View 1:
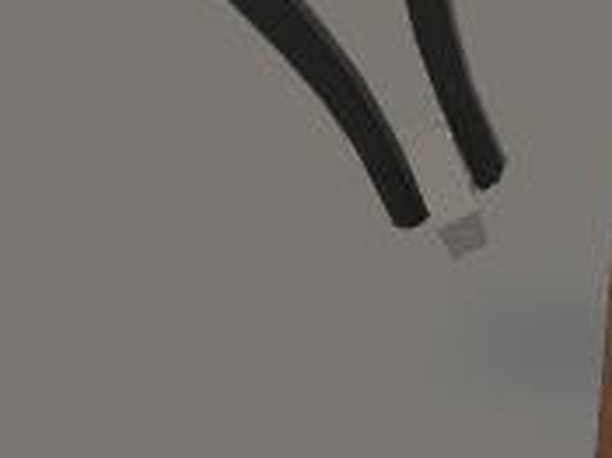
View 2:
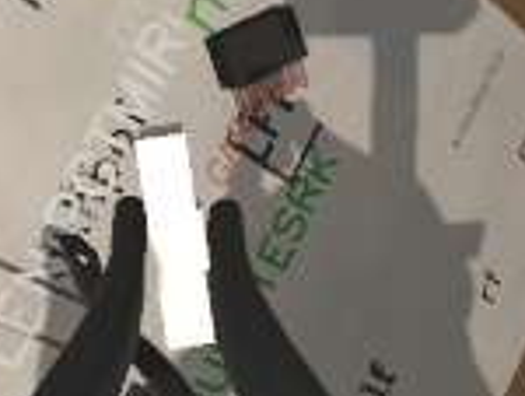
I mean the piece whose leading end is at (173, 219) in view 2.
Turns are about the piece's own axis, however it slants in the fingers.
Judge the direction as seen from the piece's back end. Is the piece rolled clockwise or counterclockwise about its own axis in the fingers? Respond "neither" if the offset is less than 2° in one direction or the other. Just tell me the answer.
Counterclockwise
